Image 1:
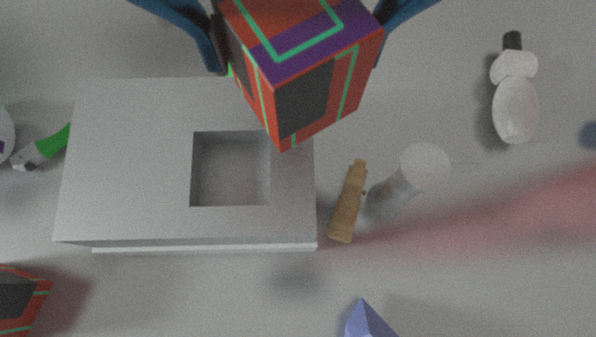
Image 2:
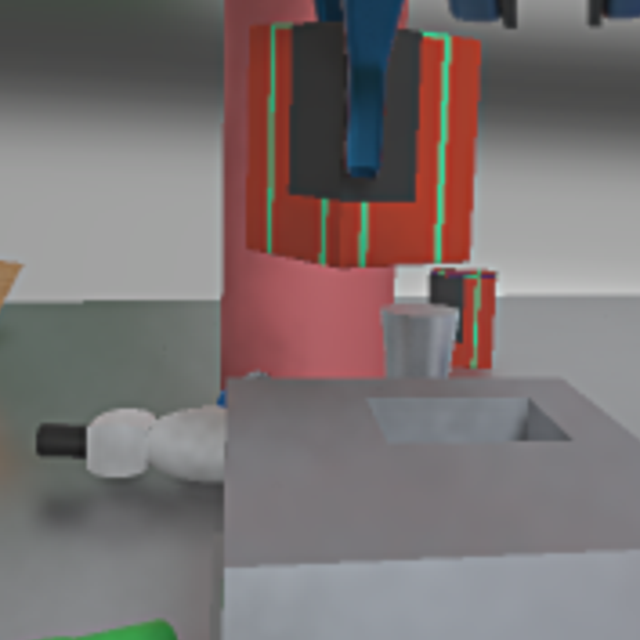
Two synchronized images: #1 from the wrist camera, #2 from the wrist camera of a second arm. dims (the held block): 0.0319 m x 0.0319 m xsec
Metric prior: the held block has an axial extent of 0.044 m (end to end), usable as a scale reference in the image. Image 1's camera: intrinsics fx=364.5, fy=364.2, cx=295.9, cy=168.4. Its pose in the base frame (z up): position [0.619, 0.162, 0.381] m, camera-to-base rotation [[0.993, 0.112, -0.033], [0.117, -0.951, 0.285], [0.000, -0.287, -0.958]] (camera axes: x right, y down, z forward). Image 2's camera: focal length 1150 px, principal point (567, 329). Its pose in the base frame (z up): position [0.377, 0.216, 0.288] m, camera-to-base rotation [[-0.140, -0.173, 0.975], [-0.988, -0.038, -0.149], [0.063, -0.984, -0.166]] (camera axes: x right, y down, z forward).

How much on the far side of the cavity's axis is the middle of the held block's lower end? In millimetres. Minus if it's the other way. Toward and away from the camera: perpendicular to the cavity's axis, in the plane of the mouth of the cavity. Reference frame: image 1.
+11.0

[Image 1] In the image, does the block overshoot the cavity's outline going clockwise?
No.

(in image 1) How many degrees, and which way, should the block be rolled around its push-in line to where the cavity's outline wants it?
30° clockwise.

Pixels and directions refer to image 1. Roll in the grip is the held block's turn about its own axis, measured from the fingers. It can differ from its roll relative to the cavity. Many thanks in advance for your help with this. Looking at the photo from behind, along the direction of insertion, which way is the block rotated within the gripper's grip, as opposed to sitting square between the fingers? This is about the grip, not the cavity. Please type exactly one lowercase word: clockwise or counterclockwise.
counterclockwise

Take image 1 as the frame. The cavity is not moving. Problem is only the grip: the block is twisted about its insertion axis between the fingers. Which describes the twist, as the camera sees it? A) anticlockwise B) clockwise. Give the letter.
A
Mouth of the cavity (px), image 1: (230, 167)
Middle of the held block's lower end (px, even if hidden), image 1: (295, 97)
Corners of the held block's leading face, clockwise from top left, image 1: (237, 84), (309, 46), (355, 110), (281, 152)
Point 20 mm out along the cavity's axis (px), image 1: (221, 151)
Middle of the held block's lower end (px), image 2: (358, 256)
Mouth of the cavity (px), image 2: (464, 418)
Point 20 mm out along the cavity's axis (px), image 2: (470, 312)
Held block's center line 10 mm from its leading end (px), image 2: (359, 206)
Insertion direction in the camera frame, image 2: [-0.06, 0.98, 0.17]
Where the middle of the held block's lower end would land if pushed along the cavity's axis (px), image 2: (354, 385)
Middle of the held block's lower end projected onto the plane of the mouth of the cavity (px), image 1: (296, 126)

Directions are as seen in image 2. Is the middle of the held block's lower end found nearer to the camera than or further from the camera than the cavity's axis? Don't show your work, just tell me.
Further
